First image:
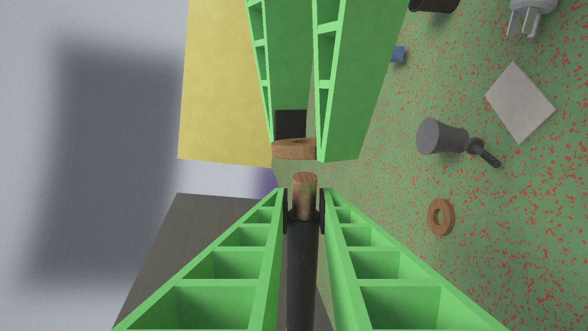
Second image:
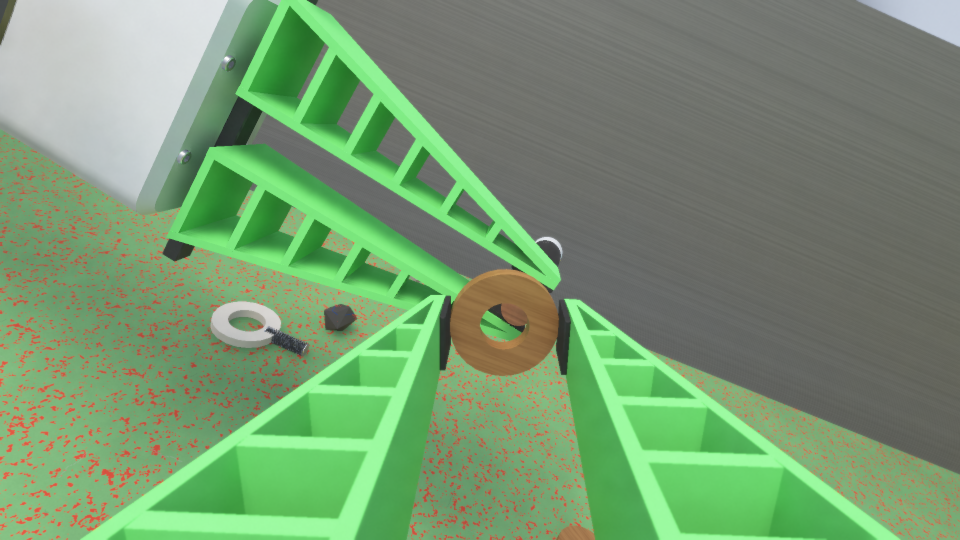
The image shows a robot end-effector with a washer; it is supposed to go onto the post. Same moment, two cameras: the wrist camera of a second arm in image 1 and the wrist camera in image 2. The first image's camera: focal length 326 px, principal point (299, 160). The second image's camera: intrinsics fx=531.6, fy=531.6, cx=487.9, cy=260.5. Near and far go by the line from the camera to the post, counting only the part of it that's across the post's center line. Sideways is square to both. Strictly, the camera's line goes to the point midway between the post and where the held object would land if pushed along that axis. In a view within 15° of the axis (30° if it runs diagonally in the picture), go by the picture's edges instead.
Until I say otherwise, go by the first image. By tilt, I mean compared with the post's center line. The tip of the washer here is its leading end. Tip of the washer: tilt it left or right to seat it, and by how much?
Left by 4°

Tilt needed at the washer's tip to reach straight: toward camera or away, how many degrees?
Away, 14°

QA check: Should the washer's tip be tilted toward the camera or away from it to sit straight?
The tip should be tilted 14° away from the camera.

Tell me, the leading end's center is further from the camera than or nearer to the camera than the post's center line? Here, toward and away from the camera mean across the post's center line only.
nearer

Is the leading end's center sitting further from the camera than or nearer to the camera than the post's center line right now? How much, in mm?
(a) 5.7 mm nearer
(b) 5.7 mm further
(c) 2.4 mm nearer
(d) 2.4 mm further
c

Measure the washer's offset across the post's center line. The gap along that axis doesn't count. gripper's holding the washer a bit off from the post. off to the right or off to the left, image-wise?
to the right
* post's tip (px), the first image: (305, 176)
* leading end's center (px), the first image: (309, 153)
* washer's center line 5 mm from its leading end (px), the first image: (308, 142)
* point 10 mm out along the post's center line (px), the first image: (305, 157)
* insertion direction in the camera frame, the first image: [-0.02, 0.91, 0.41]
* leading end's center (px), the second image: (503, 319)
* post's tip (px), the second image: (517, 309)
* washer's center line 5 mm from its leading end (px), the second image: (504, 325)
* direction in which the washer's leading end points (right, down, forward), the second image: [-0.05, -0.28, 0.96]
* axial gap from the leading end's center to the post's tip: 13.1 mm
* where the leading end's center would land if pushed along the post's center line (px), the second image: (509, 308)
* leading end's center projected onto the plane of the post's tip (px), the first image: (308, 179)

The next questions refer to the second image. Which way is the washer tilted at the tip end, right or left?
Left

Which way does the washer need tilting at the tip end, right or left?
Right
